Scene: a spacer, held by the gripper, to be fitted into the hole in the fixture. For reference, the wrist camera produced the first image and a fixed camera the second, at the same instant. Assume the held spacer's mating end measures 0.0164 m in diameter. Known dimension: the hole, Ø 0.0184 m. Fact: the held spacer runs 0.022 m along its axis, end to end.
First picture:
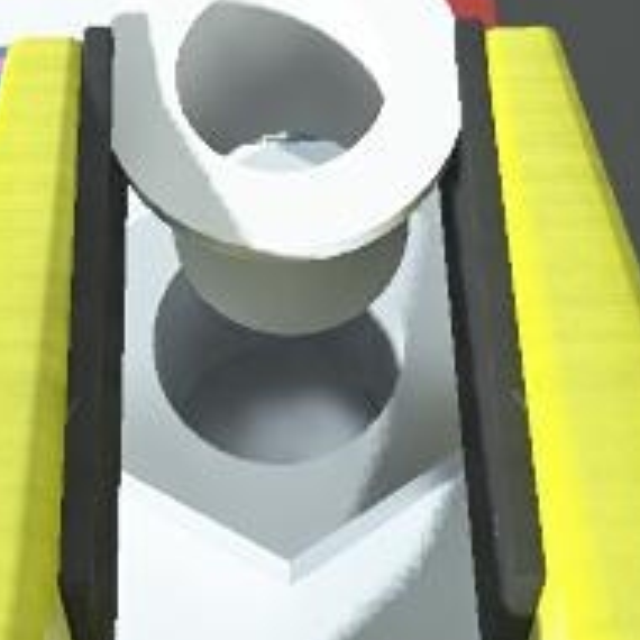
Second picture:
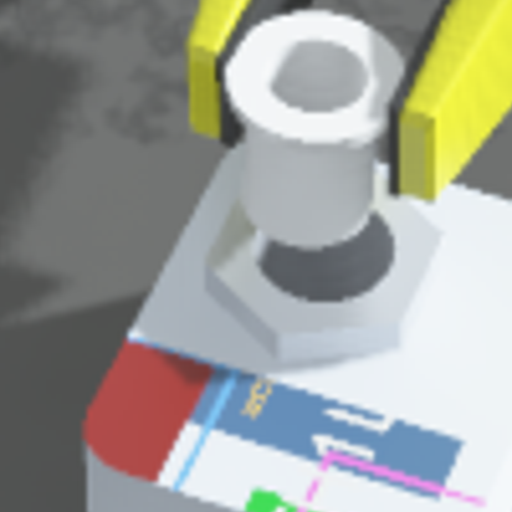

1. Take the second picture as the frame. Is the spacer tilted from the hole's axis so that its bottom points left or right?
left

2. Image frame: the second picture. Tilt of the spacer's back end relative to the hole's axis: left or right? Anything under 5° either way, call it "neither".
neither

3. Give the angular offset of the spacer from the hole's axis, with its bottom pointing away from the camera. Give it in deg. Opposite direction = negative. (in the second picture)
-2

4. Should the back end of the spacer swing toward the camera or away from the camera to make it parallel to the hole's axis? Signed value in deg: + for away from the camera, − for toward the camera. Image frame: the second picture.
-2

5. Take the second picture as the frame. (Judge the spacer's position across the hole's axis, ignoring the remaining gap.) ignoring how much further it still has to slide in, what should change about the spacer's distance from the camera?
make it farther
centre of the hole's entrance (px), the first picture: (277, 338)
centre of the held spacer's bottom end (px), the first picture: (290, 218)
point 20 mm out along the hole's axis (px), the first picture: (273, 217)
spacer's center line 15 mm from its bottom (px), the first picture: (284, 125)
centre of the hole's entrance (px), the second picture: (324, 247)
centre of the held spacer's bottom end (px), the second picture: (307, 200)
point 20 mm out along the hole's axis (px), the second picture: (327, 145)
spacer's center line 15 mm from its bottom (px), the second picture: (313, 117)
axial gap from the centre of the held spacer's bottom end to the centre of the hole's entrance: 13 mm
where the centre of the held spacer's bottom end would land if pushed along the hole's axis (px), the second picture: (306, 263)
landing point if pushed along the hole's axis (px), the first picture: (291, 293)
